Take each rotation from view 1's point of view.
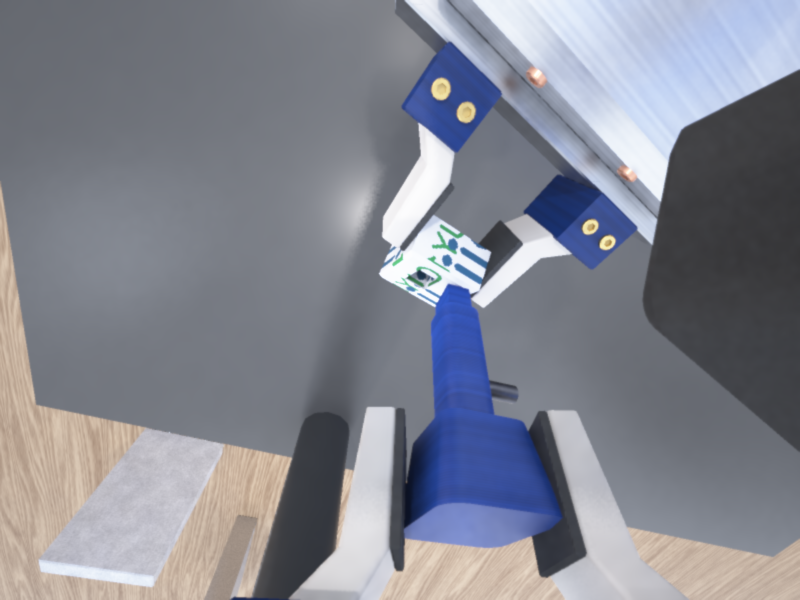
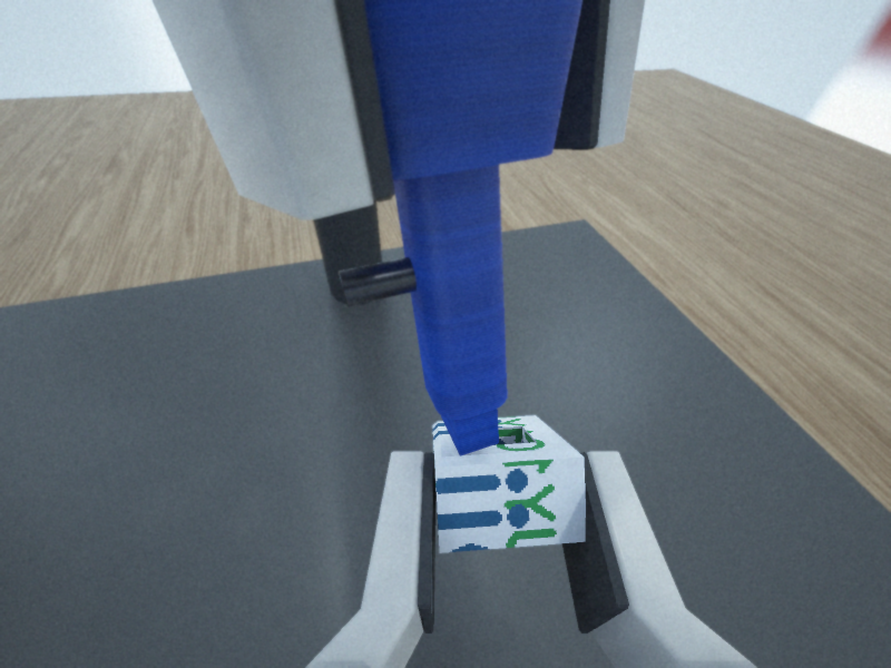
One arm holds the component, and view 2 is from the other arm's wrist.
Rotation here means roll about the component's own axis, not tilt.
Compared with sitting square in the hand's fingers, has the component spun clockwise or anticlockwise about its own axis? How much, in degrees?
Clockwise, 20°
